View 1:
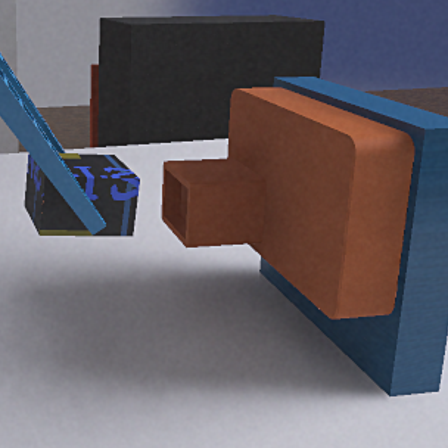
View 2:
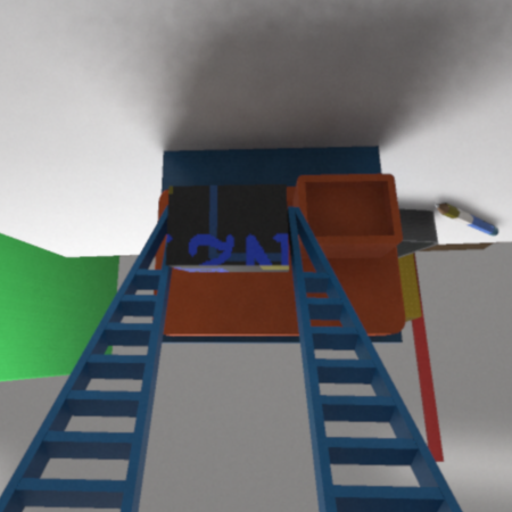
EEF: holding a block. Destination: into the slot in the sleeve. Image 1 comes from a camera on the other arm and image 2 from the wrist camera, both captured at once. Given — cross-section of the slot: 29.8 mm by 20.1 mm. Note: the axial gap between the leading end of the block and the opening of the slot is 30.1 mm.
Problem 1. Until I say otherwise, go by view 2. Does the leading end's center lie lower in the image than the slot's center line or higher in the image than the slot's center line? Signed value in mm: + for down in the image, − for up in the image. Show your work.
Leading end at x=238, y=238, slot at x=348, y=208
Gap along the axis ≈ 30.1 mm
Pushed straight in, it lands at x=241, y=256
Its miss has a component of 46.8 px down in the image
Scale that way ≈ 2.8 px/mm
Offset = 46.8 / 2.8 = 16.7 mm
Answer: +16.7
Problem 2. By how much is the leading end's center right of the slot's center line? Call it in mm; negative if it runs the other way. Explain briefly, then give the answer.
Leading end at x=238, y=238, slot at x=348, y=208
Gap along the axis ≈ 30.1 mm
Pushed straight in, it lands at x=241, y=256
Its miss has a component of 109.1 px left
Scale that way ≈ 2.84 px/mm
Offset = 109.1 / 2.84 = 38.4 mm
Answer: -38.4
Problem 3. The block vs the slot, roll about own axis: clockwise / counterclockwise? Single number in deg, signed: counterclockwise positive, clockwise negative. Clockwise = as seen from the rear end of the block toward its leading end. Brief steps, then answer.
Across its leading end, its midline runs from x=190, y=238 to x=287, y=238
Matched to the slot, that would run from x=190, y=239 to x=287, y=237
So it's rolled about 1° clockwise
Answer: -1
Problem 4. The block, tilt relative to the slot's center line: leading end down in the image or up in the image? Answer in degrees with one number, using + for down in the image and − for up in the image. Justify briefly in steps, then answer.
Leading end at x=238, y=238
30 mm back along its center line: x=226, y=224
If it were straight, that would be at x=233, y=212
The difference has a component of 11.4 px down in the image
At about 4.11 px/mm, that's 11.4 / 4.11 = 2.8 mm
Its rear end leans asin(2.8 / 30) = 5° that way, so its leading end points up in the image
Answer: -5
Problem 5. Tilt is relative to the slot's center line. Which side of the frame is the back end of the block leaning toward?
Left
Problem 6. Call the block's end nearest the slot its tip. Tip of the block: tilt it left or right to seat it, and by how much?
Left by 3°
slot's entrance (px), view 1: x=174, y=202
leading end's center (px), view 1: x=123, y=194
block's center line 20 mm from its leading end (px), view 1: x=64, y=192
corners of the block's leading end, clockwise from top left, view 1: x=114, y=155, x=140, y=178, x=133, y=236, x=108, y=207
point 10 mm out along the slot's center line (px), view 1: x=150, y=204
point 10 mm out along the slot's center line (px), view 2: x=353, y=200
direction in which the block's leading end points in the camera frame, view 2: [0.12, 0.28, 0.95]
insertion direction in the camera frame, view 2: [0.06, 0.37, 0.93]
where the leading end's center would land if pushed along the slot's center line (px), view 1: x=210, y=189
